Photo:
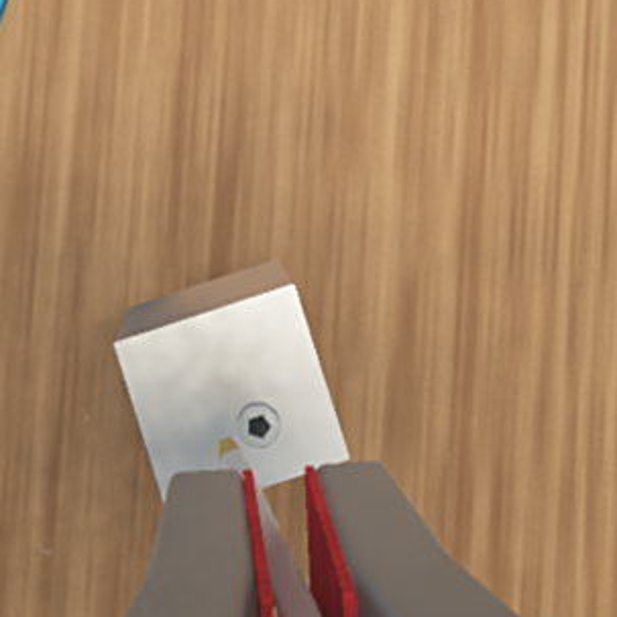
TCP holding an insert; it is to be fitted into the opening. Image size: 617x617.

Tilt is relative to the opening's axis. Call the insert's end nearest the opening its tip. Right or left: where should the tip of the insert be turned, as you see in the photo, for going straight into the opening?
right
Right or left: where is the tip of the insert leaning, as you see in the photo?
left
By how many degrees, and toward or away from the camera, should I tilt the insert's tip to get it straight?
4 degrees, toward the camera.
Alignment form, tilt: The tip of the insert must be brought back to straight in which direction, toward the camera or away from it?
The tip must be brought back 4° toward the camera.
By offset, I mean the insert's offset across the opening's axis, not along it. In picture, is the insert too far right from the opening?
No
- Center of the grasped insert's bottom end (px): [227, 447]
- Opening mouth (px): [259, 426]
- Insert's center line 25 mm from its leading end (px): [250, 503]
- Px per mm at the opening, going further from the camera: 5.0
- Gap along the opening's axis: 10.8 mm
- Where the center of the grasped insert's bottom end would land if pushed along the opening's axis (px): [225, 425]
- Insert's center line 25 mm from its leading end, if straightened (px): [232, 516]
